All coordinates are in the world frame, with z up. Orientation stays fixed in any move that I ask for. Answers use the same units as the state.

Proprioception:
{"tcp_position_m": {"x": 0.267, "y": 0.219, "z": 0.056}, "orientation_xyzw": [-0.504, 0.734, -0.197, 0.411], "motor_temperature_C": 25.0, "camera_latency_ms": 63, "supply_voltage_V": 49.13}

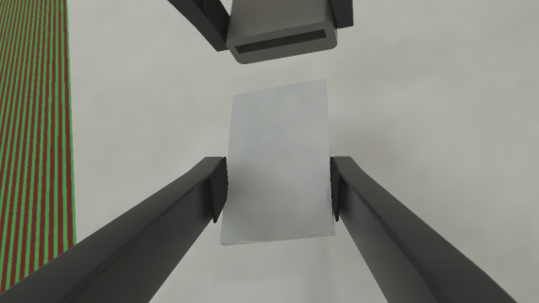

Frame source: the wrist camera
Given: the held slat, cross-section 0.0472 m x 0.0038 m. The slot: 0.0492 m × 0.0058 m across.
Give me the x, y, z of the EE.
{"x": 0.267, "y": 0.219, "z": 0.056}
